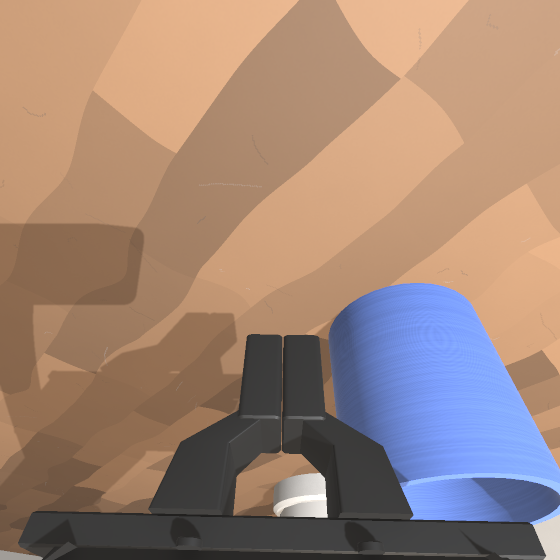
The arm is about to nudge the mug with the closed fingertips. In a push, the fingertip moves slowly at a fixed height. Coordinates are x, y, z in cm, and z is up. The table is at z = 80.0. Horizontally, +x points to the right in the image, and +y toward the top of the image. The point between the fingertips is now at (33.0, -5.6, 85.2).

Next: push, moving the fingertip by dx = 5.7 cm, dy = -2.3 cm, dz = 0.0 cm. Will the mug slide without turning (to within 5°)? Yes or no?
No

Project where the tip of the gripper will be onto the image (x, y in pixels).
(443, 397)

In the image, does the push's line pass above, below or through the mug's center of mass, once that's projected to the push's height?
Above it

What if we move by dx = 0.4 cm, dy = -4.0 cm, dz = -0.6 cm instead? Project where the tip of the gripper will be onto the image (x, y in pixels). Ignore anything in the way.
(292, 403)

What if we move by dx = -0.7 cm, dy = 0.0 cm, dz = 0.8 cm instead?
(257, 378)

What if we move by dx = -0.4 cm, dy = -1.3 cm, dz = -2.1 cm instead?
(272, 329)

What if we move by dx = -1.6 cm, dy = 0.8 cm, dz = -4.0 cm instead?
(243, 257)

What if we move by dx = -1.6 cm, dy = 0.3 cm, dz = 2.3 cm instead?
(221, 420)

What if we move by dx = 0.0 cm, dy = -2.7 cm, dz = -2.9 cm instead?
(283, 338)

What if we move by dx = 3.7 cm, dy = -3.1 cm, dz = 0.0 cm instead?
(381, 407)

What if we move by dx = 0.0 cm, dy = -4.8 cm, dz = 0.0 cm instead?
(282, 426)
